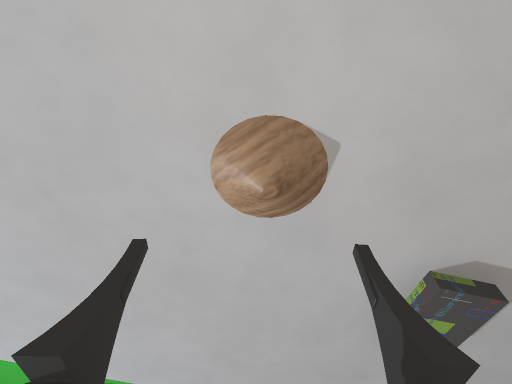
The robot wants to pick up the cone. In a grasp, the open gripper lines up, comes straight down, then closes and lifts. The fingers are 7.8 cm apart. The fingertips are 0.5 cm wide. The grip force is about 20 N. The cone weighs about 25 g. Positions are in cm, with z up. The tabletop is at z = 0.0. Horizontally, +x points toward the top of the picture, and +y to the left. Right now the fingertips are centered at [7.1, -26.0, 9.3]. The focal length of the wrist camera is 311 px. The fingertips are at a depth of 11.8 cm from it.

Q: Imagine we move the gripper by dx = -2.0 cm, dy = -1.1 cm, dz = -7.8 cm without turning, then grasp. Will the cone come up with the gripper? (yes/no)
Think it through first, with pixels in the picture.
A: Open fingertips: [208, 179] and [334, 183]
Their height above the table: 1.5 cm
Way in: clear.
The fingers overlap it by 0.9 cm from their tips.
They meet a corner or a slope.
That's too steep for friction to hold.
Answer: no
